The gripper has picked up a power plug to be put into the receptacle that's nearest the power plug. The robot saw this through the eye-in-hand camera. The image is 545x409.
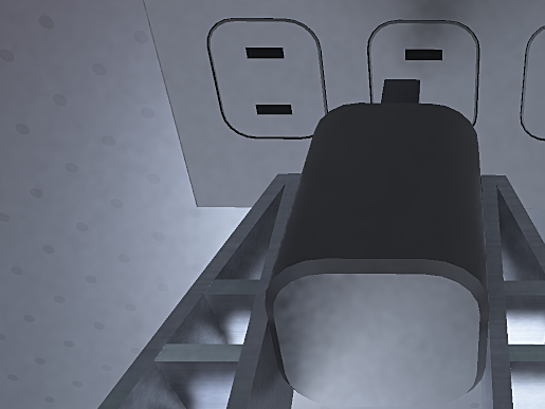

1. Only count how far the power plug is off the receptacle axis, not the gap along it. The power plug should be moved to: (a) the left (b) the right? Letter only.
b

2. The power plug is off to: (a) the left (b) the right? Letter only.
a
